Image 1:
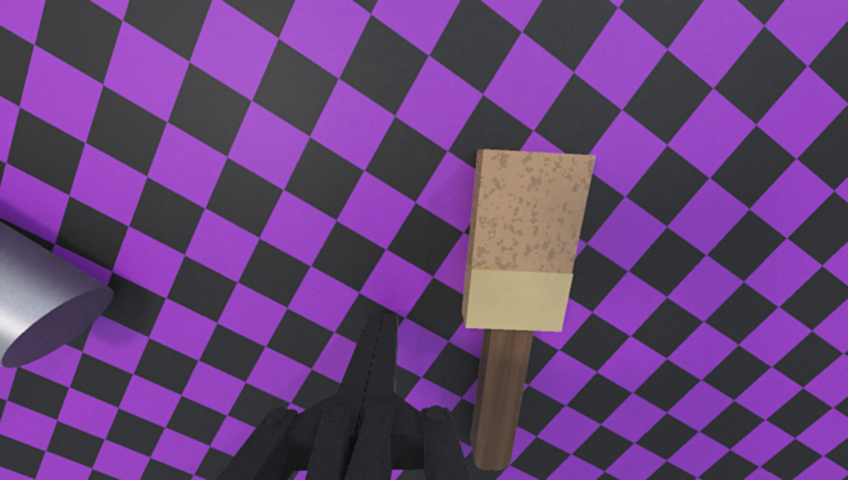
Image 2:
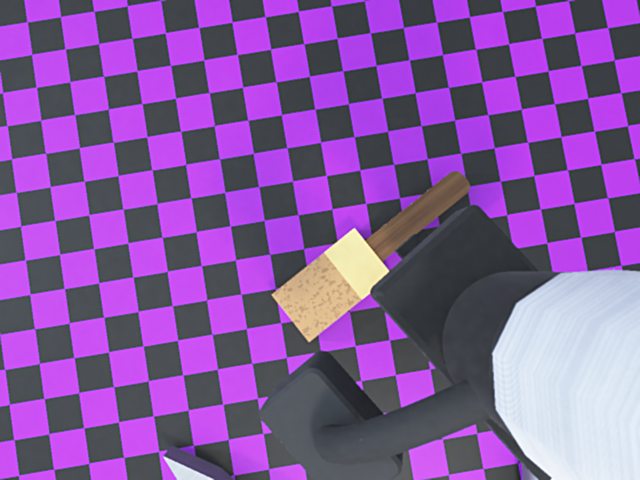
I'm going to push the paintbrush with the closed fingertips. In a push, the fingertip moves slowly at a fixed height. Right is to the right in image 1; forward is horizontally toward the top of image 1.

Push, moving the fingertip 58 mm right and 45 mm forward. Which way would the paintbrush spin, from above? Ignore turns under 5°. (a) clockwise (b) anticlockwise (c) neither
a

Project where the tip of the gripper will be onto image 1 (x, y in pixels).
[525, 224]

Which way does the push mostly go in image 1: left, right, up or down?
right
